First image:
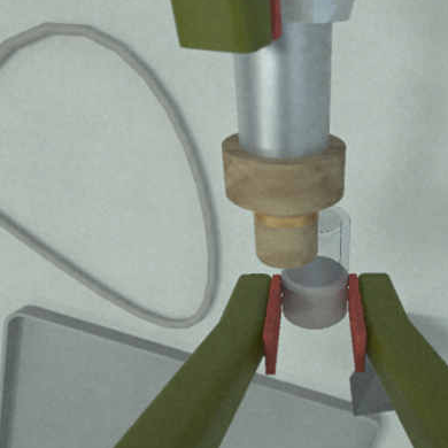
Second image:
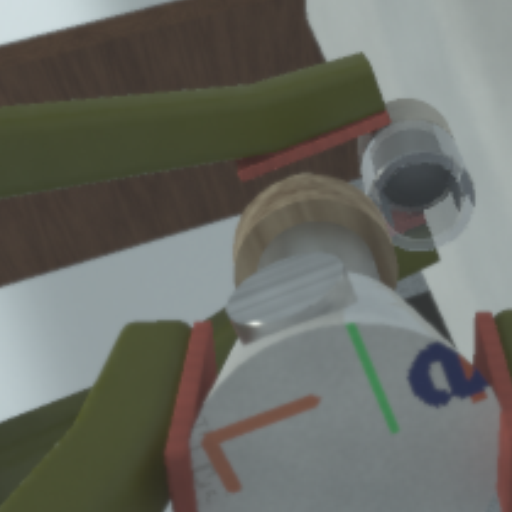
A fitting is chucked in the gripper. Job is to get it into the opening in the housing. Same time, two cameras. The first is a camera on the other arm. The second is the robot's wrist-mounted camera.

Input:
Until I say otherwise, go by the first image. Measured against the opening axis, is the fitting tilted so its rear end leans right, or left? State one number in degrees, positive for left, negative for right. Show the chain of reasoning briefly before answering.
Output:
Tip at [287, 253]
30 mm back along its center line: [284, 121]
If it were straight, that would be at [281, 123]
The difference has a component of 2.5 px right
At about 5.14 px/mm, that's 2.5 / 5.14 = 0.5 mm
Its rear end leans asin(0.5 / 30) = 1° that way, so its tip points left
Answer: -1

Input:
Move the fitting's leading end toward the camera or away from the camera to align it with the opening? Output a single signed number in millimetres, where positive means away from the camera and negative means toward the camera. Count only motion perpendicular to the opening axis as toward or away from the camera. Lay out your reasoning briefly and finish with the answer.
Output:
The first image: tip at [287, 253], opening at [314, 218]
The second image: tip at [305, 210], opening at [422, 202]
Let g be the gap along the axis, d the offset away from the first image's camera, and s the offset to the right in the first image
s ≈ -6.9 mm
In the first image it looks -8.1 mm out along the axis: 0.88 g + 0.47 d + 0.01 s = -8.1
In the second image it looks -19.7 mm across the axis (right is positive): 1.0 d + 0.08 s = -19.7
Solving: g = 1.1 mm, d = -19.1 mm
Answer: 19.1

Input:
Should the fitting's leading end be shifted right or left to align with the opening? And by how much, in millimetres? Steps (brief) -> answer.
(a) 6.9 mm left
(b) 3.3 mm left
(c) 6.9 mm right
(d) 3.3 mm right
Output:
Tip at [287, 253], opening at [314, 218]
Gap along the axis ≈ 1.2 mm
Pushed straight in, it lands at [287, 258]
Its miss has a component of 28.1 px left
Scale that way ≈ 4.09 px/mm
Offset = 28.1 / 4.09 = 6.9 mm
Answer: c

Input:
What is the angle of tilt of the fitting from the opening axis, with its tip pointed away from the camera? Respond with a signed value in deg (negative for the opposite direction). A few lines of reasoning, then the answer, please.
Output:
If it were straight, the fitting would be seen about 58° from end-on
It's seen about 61° from end-on
Its rear end leans 61 - 58 = 3° away from the camera, so its tip points toward the camera
Answer: -3
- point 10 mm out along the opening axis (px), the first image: [314, 183]
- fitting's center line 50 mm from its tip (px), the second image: [331, 357]
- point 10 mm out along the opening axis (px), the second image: [429, 225]
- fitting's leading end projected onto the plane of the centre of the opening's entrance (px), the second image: [305, 208]
